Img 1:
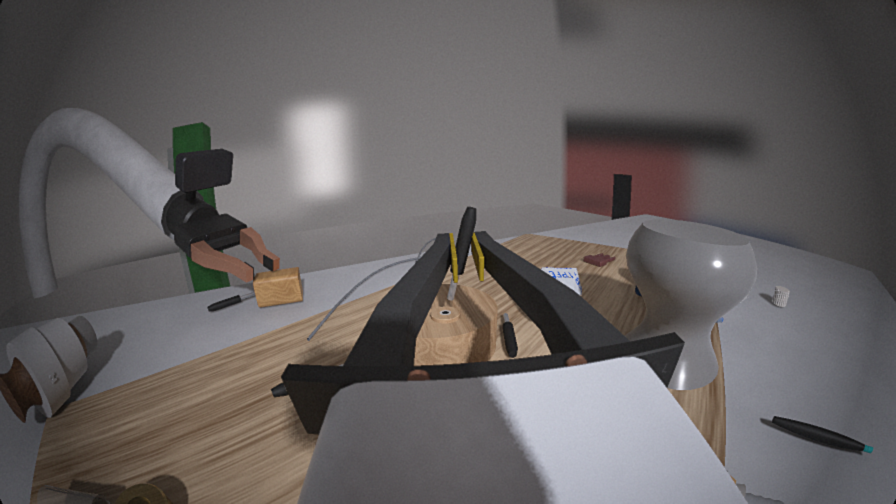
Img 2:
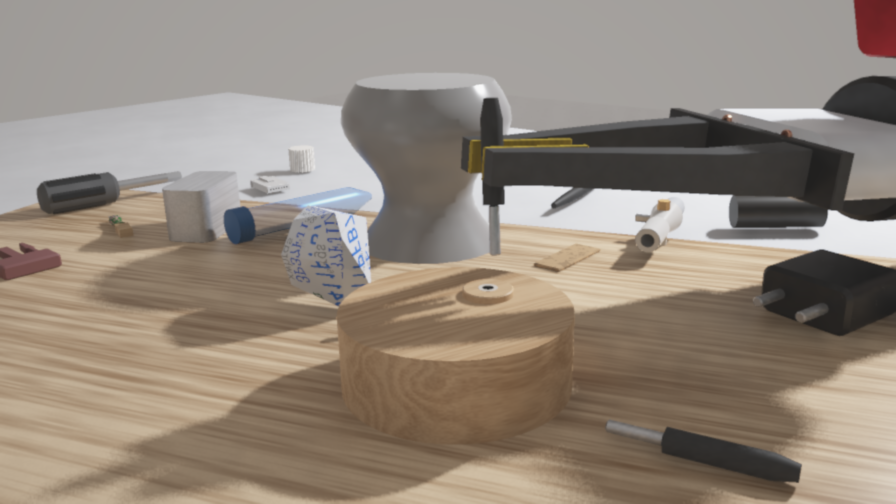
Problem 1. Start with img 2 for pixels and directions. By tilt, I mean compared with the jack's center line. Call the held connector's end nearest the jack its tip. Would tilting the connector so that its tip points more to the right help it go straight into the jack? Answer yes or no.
no
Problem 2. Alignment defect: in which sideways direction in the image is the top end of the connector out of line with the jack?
Left
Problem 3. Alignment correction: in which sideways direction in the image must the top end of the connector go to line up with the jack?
Right
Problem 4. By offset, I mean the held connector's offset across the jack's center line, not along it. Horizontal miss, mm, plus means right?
2.6 mm
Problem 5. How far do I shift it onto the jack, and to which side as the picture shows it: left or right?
2.6 mm to the left
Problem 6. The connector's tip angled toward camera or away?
toward
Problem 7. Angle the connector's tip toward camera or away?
away
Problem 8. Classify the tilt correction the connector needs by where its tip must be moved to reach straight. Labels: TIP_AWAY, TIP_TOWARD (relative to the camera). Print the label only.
TIP_AWAY
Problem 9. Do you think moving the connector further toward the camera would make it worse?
No
